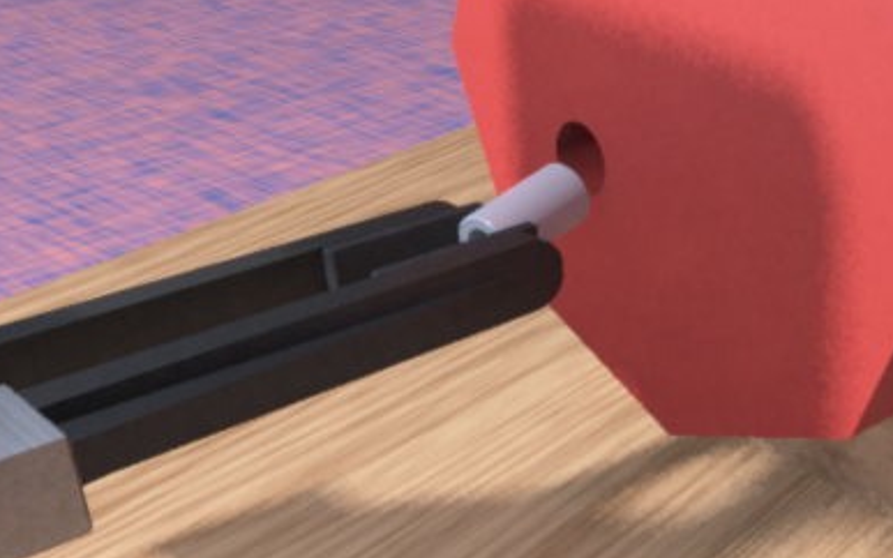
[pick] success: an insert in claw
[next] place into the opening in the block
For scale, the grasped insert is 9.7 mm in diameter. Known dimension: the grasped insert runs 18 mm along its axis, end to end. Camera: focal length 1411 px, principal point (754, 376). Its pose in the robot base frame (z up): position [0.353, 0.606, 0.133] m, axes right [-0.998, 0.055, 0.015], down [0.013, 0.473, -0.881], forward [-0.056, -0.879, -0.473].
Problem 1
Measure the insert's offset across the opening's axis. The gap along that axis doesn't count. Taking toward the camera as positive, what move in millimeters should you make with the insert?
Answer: 2 mm
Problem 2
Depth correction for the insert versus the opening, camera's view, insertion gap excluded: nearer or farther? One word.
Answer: nearer
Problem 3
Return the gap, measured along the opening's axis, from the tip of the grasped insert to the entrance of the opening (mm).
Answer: 3 mm
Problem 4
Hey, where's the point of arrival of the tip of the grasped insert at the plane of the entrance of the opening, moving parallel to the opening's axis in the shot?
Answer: (580, 188)
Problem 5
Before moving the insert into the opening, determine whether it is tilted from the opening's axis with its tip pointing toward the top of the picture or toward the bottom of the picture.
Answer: Up
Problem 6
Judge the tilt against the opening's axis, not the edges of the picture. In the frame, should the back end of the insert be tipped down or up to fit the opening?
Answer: up
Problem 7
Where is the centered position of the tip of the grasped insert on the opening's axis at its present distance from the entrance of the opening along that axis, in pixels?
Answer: (564, 164)
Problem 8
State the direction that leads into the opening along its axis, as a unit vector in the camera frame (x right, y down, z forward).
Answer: [0.71, -0.33, 0.63]
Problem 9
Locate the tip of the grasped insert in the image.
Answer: (564, 193)
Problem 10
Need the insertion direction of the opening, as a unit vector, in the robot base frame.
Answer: [-0.74, -0.67, 0.00]
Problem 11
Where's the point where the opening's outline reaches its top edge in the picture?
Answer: (568, 121)
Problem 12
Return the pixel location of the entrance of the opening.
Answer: (580, 159)
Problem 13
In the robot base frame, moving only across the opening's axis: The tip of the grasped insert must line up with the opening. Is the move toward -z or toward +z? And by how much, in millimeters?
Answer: +z, 5 mm
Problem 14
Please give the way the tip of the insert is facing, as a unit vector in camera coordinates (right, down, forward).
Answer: [0.56, -0.52, 0.65]
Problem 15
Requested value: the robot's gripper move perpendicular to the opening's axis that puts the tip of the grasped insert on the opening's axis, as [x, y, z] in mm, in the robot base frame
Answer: [-0.2, 0.3, 4.7]
